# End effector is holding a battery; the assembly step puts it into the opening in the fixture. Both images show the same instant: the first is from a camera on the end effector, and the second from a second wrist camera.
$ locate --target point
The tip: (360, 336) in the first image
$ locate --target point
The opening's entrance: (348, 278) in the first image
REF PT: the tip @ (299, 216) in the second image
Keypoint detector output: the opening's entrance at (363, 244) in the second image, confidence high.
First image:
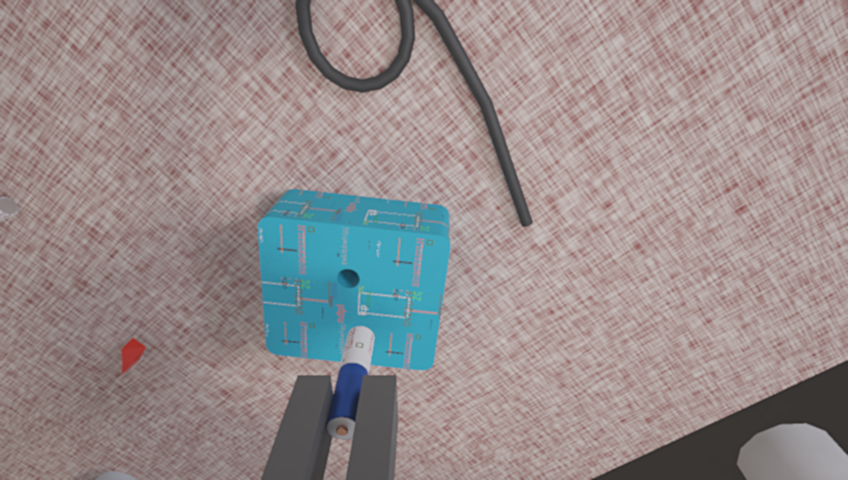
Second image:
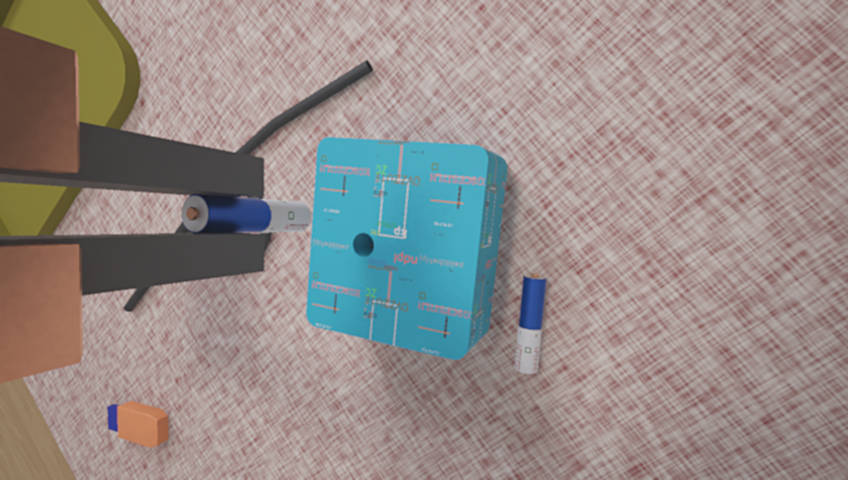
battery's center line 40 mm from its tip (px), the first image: (344, 418)
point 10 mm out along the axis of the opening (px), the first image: (344, 289)
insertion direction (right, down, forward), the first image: [0.04, -0.44, 0.90]
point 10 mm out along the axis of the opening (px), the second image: (351, 246)
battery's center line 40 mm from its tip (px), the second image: (207, 214)
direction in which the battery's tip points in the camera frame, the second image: [0.37, -0.03, 0.93]
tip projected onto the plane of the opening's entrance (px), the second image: (362, 214)
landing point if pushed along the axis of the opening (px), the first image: (376, 278)

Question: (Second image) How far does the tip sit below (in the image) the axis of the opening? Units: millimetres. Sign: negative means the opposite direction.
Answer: -13.3

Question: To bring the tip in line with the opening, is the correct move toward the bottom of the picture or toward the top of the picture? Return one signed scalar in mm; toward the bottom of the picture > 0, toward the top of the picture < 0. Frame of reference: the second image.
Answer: 13.3

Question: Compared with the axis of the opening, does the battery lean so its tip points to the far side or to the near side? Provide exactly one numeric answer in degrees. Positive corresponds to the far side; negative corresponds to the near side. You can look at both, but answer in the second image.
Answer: 0.3

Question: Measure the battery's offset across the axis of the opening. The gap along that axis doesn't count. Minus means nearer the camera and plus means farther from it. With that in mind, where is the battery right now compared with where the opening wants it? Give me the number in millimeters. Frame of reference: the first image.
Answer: -4.6 mm

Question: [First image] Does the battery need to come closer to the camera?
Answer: No.
